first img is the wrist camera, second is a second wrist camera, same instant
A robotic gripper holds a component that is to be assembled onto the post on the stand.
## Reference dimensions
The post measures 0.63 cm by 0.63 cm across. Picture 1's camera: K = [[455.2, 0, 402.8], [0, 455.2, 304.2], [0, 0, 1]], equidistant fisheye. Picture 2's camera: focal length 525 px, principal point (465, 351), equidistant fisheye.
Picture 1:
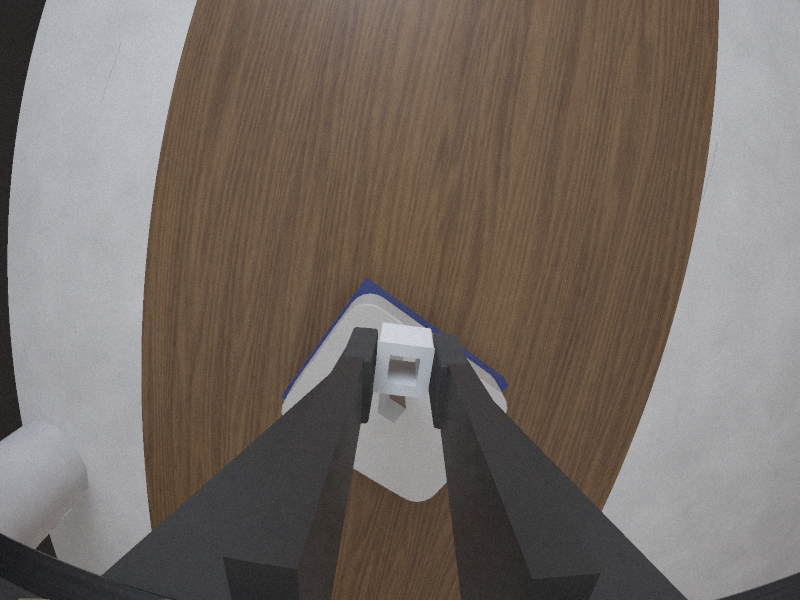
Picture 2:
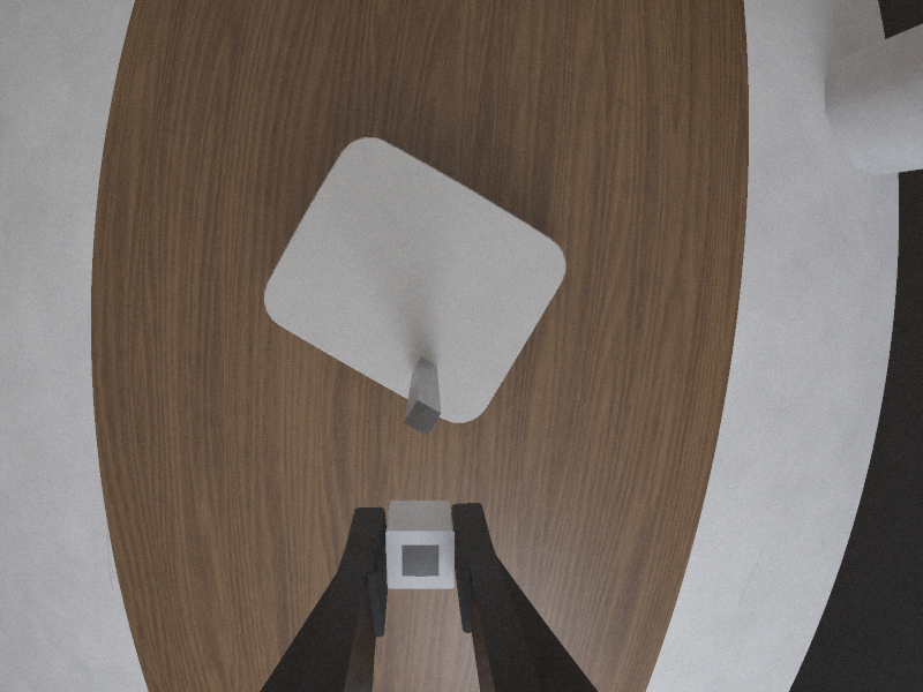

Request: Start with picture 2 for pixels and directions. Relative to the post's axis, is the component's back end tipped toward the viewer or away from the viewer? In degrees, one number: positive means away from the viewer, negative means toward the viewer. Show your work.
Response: Leading end at (419, 527)
10 mm back along its center line: (420, 547)
If it were straight, that would be at (419, 548)
The difference has a component of 1.7 px toward the viewer
At about 4.01 px/mm, that's 1.7 / 4.01 = 0.4 mm
Its back end leans asin(0.4 / 10) = 2° that way, so its leading end points away from the viewer
So: -2
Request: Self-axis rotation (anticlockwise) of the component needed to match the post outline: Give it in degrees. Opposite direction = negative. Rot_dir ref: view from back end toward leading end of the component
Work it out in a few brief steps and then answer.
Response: Across its leading end, its midline runs from (390, 526) to (449, 527)
Matched to the post, that would run from (393, 514) to (445, 539)
So it's rolled about 29° anticlockwise
So: -29
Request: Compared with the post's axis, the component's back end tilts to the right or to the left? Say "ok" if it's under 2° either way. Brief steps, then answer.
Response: Leading end at (419, 527)
10 mm back along its center line: (420, 547)
If it were straight, that would be at (419, 548)
The difference has a component of 0.9 px to the right
At about 4.74 px/mm, that's 0.9 / 4.74 = 0.2 mm
Its back end leans asin(0.2 / 10) = 1° that way, so its leading end points to the left
So: ok
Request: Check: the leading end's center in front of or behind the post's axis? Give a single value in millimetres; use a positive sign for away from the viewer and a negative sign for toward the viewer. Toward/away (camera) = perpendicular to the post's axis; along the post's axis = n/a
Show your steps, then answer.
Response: Picture 2: leading end at (419, 527), post at (422, 418)
Picture 1: leading end at (403, 348), post at (391, 410)
Let g be the gap along the axis, d the offset away from picture 2's camera, and s the offset to the right in picture 2
s ≈ 0.3 mm
In picture 2 it looks 25.2 mm out along the axis: 0.27 g + 0.96 d = 25.2
In picture 1 it looks -17.4 mm out along the axis: 0.43 g - 0.89 d - 0.12 s = -17.4
Solving: g = 8.8 mm, d = 23.8 mm
So: 23.8
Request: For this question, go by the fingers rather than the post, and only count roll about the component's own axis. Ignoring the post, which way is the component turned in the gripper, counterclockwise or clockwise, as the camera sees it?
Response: It's turned clockwise in the gripper.
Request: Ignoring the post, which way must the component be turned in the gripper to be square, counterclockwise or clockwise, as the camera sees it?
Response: It must be turned counterclockwise in the gripper.
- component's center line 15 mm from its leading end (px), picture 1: (403, 369)
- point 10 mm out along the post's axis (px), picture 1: (391, 425)
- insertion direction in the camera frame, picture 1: [-0.02, -0.21, 0.98]
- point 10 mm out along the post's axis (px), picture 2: (421, 430)
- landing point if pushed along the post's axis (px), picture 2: (420, 510)
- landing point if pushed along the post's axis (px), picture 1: (403, 339)
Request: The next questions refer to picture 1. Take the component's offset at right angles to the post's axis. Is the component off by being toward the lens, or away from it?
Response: Toward the lens, 23.4 mm.
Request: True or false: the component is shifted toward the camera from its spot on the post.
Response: True
